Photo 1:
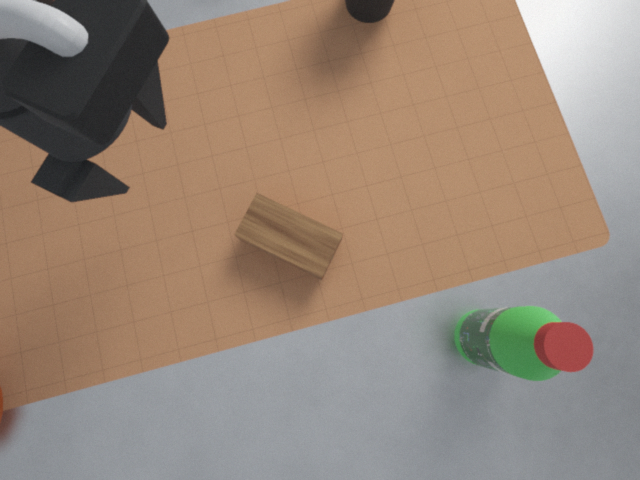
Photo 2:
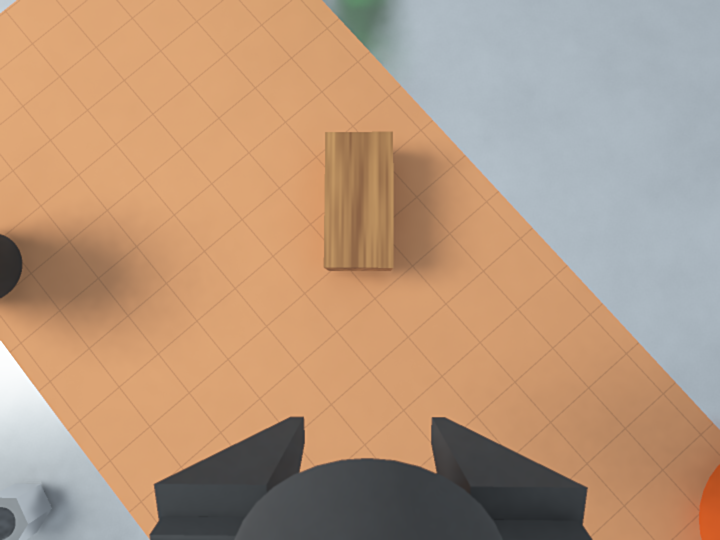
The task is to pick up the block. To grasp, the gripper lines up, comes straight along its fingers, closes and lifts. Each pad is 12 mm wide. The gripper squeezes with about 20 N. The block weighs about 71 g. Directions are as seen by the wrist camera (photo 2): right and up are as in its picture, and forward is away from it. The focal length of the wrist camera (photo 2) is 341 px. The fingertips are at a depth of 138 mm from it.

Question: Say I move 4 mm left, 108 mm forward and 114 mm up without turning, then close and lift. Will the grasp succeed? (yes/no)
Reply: yes

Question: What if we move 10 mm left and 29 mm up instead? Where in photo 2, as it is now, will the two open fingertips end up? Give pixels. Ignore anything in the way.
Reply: (279, 357) and (405, 358)

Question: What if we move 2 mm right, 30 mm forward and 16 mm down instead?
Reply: (319, 433) and (423, 433)

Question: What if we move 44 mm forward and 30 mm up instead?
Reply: (318, 334) and (413, 334)
